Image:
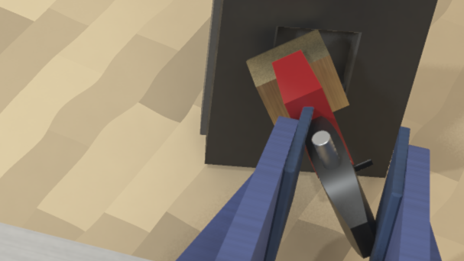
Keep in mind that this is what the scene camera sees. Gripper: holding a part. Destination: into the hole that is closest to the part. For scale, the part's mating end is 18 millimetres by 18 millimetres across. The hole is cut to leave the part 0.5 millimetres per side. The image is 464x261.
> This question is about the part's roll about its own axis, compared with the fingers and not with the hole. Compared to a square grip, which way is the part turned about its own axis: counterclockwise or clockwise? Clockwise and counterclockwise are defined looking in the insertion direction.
Counterclockwise
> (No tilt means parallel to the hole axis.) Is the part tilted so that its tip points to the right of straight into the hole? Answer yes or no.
no
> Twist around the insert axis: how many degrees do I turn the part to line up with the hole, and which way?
25°, clockwise
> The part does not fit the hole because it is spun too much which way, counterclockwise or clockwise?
counterclockwise
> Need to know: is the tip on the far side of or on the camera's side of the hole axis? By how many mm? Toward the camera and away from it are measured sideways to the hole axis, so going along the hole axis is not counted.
Camera's side, 1.1 mm
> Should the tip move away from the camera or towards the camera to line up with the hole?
Away
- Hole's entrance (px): [312, 61]
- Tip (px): [291, 68]
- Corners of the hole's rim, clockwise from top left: [278, 28], [359, 33], [345, 93], [268, 88]
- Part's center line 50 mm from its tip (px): [357, 222]
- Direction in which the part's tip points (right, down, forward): [-0.16, -0.72, 0.67]
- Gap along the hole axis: 3.3 mm
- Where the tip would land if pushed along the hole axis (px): [291, 59]
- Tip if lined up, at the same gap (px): [312, 70]
